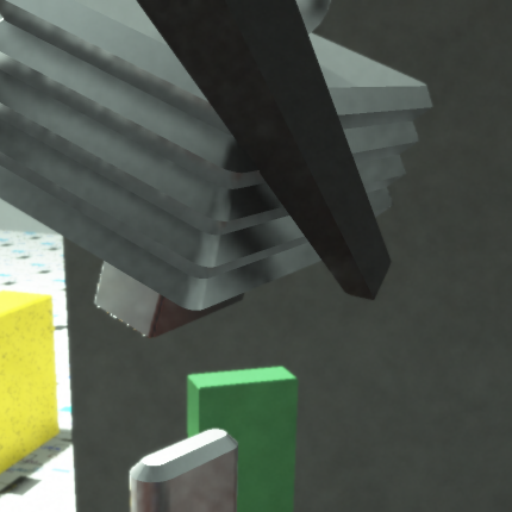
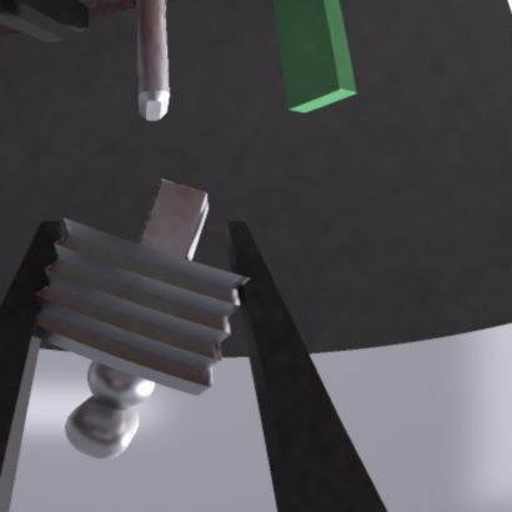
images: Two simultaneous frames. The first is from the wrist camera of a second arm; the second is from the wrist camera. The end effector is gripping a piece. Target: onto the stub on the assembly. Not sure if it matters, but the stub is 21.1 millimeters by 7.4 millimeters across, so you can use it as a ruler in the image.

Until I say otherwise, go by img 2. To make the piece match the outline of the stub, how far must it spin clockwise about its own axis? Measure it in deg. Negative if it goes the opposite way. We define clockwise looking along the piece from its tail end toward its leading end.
8

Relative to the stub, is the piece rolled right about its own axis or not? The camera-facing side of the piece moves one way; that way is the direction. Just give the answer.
No

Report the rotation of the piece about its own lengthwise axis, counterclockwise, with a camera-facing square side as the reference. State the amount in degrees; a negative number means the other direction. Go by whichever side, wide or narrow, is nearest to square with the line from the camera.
6

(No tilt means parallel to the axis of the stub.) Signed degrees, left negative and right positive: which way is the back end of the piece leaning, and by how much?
-20°

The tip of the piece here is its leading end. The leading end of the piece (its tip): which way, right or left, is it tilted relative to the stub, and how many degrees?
Right, 20°

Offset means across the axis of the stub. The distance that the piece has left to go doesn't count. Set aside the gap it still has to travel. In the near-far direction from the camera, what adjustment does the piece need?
Move it nearer the camera.

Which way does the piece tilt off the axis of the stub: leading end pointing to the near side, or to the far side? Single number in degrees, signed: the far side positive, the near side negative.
2

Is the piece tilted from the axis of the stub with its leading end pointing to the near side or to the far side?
Far side

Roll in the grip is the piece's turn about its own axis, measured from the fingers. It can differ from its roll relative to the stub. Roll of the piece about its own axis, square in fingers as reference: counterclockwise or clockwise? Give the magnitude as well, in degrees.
Counterclockwise, 7 deg
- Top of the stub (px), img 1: (186, 446)
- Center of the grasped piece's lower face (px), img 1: (173, 302)
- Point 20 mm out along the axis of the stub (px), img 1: (186, 322)
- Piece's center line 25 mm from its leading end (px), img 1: (214, 155)
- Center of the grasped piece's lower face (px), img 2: (186, 195)
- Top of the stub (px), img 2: (153, 111)
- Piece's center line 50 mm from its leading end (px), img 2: (120, 380)
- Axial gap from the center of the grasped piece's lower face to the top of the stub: 2.10 cm
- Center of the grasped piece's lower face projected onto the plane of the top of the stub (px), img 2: (182, 116)
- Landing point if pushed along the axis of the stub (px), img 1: (173, 424)

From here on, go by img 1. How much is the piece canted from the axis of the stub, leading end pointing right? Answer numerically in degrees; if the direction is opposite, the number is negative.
-14

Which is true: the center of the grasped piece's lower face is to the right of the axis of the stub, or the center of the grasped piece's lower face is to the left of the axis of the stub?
Left

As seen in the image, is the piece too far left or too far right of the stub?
Too far left
